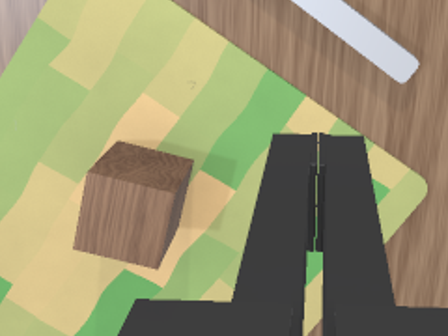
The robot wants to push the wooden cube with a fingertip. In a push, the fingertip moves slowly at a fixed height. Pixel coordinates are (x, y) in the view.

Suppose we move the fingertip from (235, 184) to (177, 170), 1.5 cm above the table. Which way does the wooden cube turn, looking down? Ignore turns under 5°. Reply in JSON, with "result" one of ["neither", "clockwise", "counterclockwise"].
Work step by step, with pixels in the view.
In the view, it goes mostly left.
The center of mass is at (136, 202). Projected to the push's height, it's at (139, 198).
The push's line passes above the center of mass.
Pushing left, above the center of mass, turns it counterclockwise.
Answer: {"result": "counterclockwise"}
